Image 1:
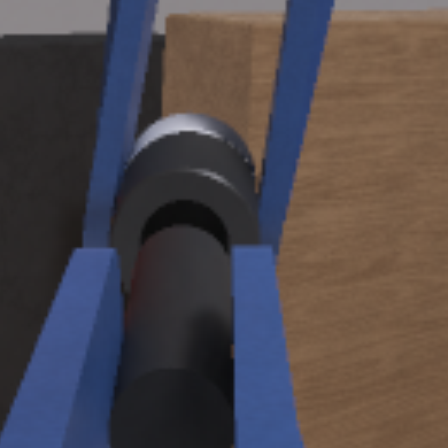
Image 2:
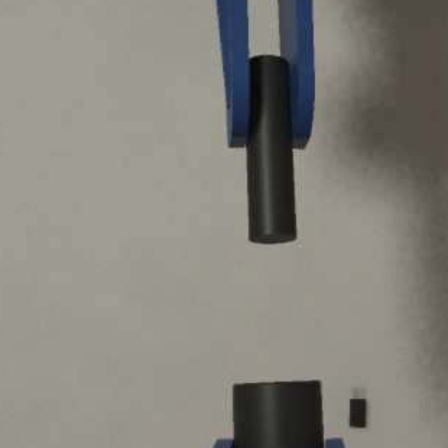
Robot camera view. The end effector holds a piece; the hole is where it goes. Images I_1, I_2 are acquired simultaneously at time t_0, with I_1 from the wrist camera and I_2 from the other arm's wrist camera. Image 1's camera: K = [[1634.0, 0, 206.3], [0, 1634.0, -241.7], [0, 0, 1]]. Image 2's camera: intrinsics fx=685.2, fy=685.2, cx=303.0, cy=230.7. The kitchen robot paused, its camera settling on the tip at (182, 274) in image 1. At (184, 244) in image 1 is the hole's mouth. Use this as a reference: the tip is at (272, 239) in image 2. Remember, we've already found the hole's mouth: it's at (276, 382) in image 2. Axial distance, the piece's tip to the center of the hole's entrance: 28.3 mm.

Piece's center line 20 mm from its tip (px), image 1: (177, 346)
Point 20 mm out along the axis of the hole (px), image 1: (179, 301)
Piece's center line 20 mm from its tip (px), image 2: (269, 145)
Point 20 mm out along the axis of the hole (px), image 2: (273, 283)
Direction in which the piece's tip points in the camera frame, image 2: [0.05, 0.98, -0.22]
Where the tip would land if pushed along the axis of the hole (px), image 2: (277, 381)
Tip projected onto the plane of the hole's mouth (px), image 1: (188, 197)

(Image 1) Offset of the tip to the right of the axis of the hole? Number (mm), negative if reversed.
0.0

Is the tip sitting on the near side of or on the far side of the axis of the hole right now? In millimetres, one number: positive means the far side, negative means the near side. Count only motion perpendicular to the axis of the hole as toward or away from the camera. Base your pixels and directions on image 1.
-5.6

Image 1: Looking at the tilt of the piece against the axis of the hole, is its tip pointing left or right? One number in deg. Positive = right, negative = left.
0
